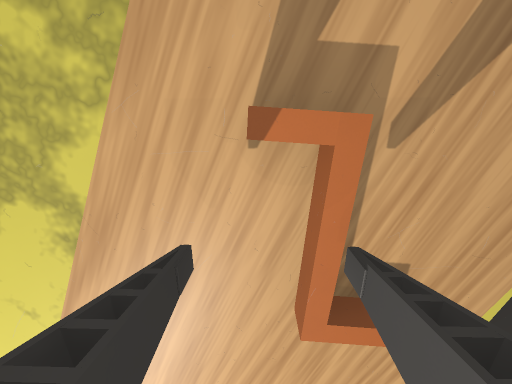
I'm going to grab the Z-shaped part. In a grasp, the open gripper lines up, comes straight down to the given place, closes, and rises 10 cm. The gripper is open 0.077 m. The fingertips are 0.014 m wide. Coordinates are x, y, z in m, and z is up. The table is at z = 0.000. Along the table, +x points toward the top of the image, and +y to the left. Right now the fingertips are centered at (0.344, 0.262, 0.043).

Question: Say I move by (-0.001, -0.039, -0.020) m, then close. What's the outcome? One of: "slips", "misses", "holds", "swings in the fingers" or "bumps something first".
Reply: holds

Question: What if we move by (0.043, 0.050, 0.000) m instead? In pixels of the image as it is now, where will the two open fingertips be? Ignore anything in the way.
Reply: (74, 173) and (244, 174)

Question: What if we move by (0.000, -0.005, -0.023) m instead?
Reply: (213, 234) and (338, 236)

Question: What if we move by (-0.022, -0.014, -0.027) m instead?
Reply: (229, 261) and (345, 262)

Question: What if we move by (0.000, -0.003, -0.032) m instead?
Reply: (213, 228) and (329, 229)
